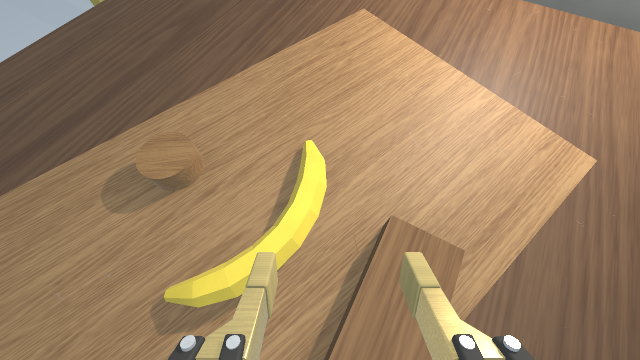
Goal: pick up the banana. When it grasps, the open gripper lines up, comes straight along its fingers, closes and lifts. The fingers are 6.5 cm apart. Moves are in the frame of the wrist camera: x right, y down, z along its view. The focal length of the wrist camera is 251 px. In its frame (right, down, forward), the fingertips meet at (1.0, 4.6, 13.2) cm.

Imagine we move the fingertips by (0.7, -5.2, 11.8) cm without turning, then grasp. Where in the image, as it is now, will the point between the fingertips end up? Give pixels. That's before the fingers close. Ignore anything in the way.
(336, 173)

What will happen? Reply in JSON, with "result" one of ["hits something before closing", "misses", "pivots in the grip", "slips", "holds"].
{"result": "hits something before closing"}

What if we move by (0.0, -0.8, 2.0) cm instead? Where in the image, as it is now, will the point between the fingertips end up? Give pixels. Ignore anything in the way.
(336, 241)

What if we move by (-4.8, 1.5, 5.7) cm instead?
(269, 260)

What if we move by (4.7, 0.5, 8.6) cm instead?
(385, 238)
